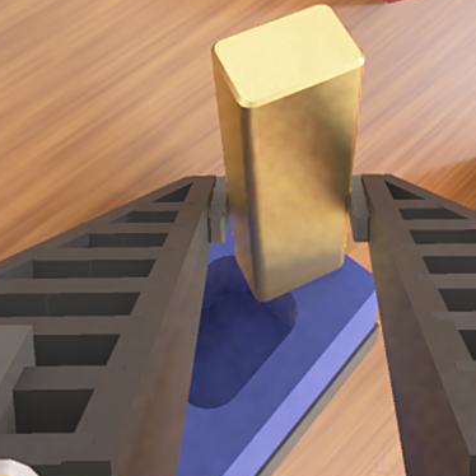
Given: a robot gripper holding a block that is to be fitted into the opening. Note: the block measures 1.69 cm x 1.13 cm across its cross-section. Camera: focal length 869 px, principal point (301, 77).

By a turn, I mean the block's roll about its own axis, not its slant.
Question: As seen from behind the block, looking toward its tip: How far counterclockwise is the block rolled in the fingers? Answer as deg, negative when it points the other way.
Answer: 25
